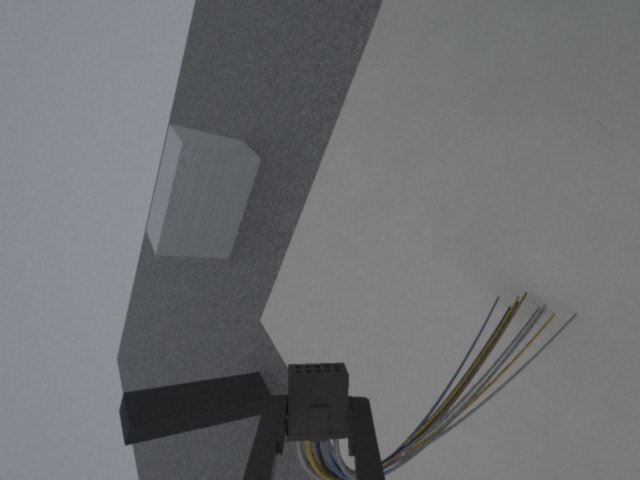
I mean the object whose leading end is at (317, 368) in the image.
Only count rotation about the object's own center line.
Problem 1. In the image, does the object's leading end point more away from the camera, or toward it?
Toward

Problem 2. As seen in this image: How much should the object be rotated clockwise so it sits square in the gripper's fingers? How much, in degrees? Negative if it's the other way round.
8
